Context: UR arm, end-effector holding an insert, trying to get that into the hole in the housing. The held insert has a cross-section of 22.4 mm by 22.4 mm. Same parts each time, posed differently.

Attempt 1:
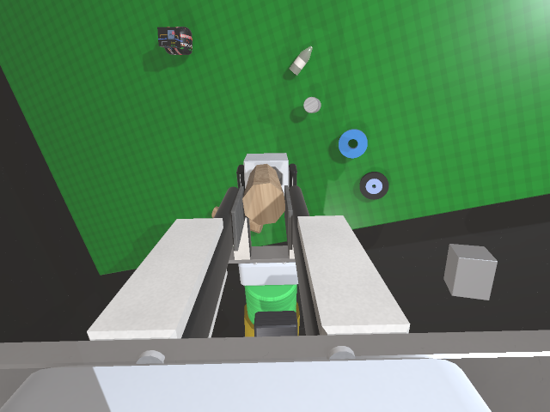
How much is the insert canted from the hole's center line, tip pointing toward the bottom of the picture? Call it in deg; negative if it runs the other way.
5.9

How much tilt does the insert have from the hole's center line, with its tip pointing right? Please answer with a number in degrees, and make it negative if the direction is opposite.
-1.9

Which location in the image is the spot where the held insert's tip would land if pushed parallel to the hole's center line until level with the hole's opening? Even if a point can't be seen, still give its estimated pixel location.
[263, 174]

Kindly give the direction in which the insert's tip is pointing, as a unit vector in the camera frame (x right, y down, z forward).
[-0.04, -0.24, 0.97]

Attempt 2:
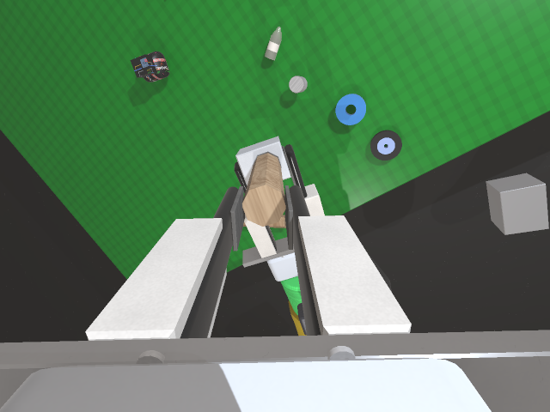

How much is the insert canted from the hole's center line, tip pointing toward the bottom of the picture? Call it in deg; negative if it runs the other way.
-0.1

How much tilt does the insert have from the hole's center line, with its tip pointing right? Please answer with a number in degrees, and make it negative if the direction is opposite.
0.1

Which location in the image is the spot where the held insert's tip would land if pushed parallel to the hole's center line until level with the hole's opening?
[267, 166]

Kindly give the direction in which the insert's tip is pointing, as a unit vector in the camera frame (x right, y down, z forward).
[-0.01, -0.33, 0.94]

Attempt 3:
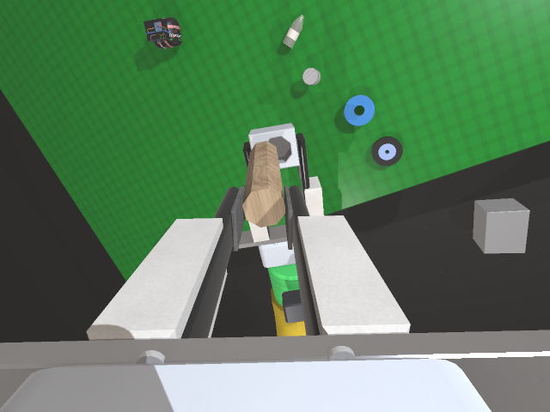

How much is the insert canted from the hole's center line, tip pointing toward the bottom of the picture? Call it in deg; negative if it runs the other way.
-5.7

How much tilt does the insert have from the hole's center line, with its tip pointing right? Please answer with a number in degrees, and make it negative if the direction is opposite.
-1.1

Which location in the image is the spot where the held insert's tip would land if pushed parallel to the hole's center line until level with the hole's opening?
[264, 153]

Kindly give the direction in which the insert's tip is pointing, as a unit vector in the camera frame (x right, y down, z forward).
[-0.04, -0.45, 0.89]

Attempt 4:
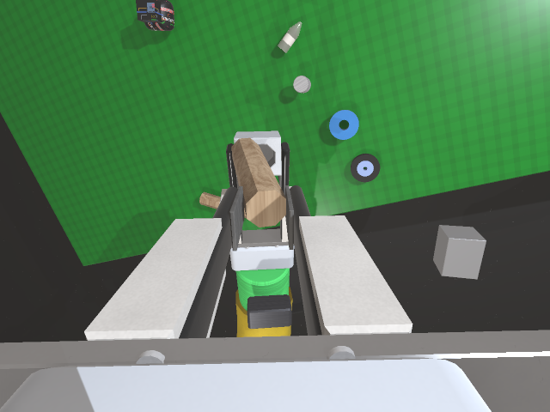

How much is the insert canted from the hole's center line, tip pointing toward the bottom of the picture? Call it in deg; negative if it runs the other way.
-7.1

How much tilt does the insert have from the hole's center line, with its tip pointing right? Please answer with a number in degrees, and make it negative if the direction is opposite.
-8.7

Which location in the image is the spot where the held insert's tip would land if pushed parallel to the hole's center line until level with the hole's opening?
[245, 150]

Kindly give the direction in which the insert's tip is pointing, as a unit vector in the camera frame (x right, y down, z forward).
[-0.21, -0.47, 0.86]

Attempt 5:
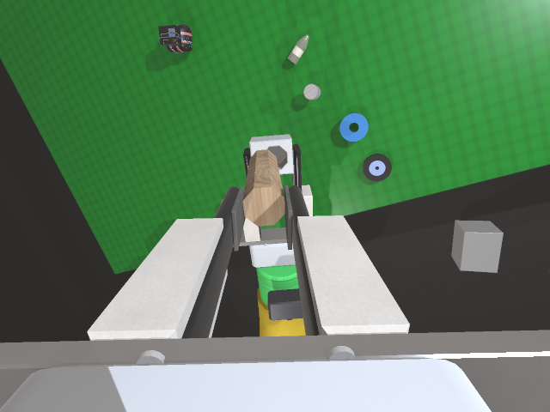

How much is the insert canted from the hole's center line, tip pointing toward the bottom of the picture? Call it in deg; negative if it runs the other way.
-2.4

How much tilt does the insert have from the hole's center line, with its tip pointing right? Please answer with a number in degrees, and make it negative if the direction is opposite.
-1.8

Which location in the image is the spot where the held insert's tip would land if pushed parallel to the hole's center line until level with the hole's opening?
[264, 156]

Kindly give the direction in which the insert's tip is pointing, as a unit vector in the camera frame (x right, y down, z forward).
[-0.04, -0.37, 0.93]

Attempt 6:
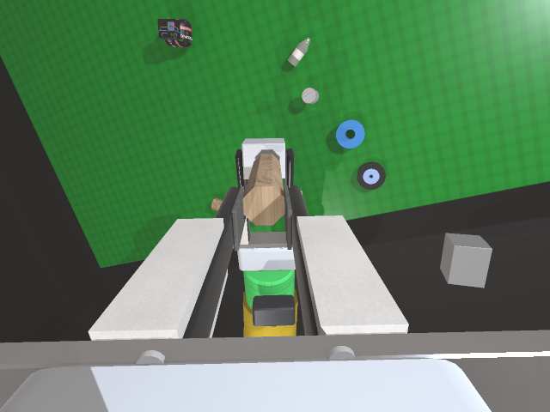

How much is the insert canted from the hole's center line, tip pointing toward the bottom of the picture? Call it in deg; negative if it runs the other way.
0.0

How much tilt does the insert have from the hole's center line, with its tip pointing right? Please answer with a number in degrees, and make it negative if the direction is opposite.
0.0

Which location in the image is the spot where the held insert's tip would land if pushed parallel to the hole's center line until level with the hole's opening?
[267, 162]

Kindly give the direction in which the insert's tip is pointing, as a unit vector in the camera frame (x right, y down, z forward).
[-0.01, -0.33, 0.94]

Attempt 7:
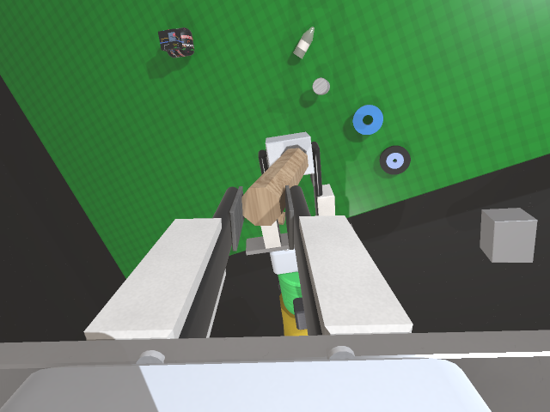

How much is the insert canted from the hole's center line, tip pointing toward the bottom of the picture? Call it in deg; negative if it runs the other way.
-3.4

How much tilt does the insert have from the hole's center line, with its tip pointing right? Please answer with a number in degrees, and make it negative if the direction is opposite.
15.2

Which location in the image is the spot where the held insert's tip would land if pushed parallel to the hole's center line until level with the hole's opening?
[293, 158]

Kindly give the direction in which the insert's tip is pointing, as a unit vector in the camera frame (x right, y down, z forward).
[0.25, -0.38, 0.89]

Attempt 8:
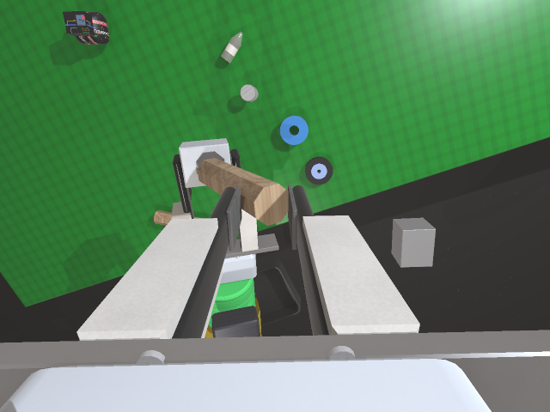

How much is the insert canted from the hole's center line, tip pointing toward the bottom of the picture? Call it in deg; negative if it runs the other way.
0.7

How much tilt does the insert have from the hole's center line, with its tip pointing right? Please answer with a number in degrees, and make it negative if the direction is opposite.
-19.4

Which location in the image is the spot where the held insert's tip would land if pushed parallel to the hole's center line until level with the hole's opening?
[211, 171]

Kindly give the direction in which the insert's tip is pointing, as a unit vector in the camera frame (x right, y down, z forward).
[-0.52, -0.27, 0.81]
